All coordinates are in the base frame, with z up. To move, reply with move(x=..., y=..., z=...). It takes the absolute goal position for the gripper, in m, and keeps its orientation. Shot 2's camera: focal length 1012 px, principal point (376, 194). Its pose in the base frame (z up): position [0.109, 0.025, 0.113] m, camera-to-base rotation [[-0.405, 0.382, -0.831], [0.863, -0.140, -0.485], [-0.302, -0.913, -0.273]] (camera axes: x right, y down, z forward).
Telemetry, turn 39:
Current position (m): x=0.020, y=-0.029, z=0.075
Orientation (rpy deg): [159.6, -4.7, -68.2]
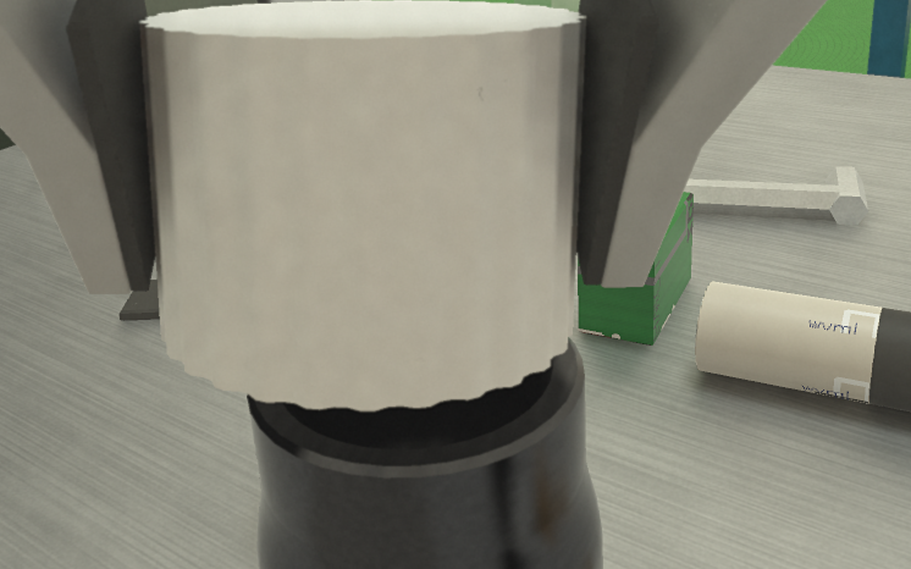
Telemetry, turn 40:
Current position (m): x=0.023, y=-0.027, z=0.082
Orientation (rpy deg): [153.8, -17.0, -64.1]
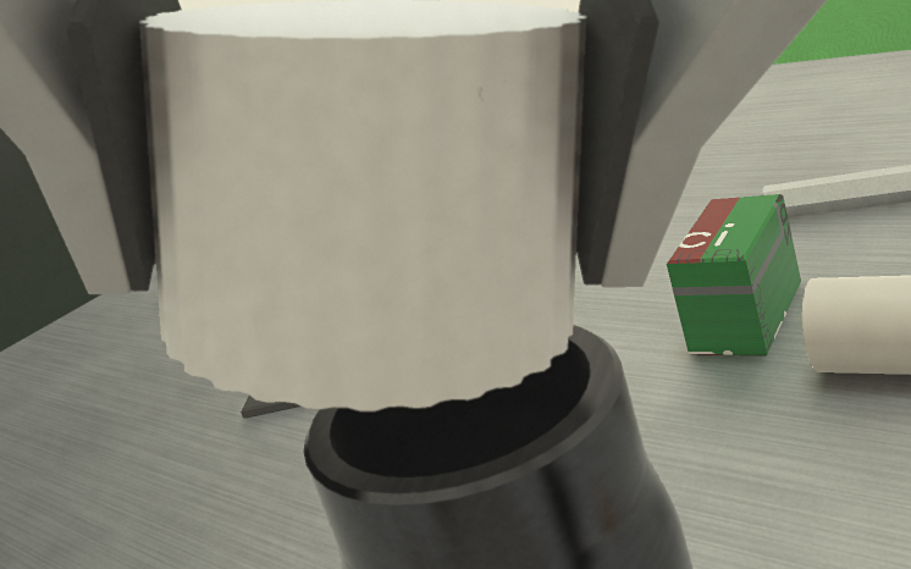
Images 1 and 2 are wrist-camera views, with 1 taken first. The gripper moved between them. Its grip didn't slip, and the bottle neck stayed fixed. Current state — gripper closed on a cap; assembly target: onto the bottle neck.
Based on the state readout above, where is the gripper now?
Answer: x=0.023, y=-0.027, z=0.082

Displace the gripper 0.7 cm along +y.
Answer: move(x=0.023, y=-0.020, z=0.082)
